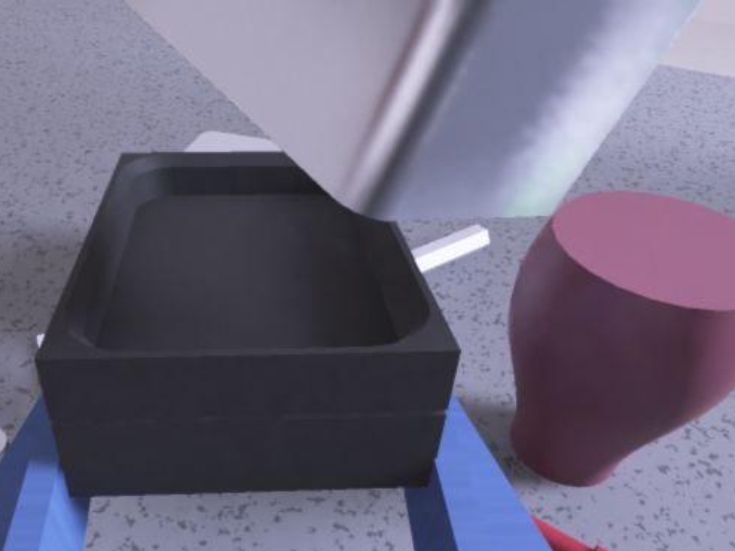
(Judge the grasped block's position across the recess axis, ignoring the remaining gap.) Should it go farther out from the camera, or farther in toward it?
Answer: Farther out from the camera, 10.5 mm.

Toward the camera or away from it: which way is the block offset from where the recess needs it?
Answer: Toward

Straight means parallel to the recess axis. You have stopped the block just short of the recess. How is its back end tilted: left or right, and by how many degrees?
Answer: Right, 19°

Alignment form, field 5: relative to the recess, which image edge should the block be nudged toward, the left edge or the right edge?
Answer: Left edge

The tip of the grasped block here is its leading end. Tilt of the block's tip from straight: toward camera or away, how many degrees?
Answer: Away, 4°

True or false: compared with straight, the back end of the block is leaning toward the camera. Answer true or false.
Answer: true
